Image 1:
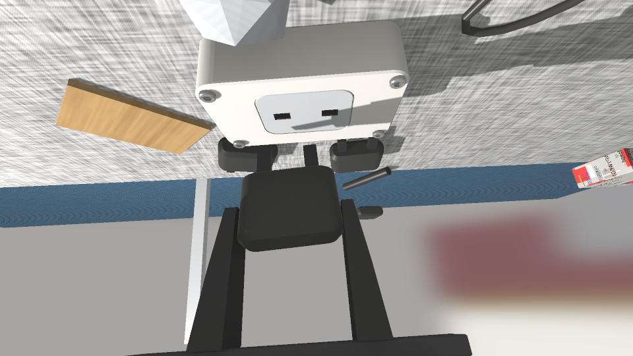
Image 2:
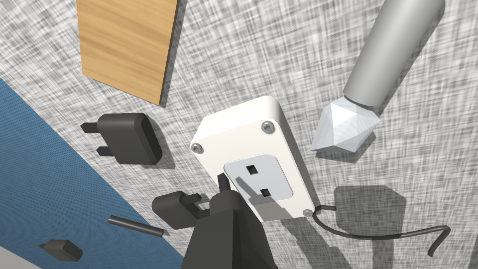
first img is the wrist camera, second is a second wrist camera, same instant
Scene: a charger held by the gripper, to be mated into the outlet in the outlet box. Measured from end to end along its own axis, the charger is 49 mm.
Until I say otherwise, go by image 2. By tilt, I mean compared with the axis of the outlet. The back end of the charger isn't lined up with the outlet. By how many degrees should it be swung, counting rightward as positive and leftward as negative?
-19°
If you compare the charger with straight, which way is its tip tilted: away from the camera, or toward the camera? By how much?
Away from the camera, 8 degrees
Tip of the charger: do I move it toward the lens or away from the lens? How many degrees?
Toward the lens, 8°
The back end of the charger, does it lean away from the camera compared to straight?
No
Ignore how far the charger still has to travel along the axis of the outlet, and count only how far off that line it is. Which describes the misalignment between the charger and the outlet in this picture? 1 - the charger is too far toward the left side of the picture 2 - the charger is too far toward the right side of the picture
1
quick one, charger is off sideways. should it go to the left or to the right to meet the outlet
to the right
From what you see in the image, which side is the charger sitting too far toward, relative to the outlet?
The left
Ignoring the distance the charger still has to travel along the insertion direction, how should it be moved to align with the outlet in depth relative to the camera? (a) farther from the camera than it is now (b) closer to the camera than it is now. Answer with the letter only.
a
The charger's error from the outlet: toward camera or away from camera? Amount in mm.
Toward camera, 3.2 mm.
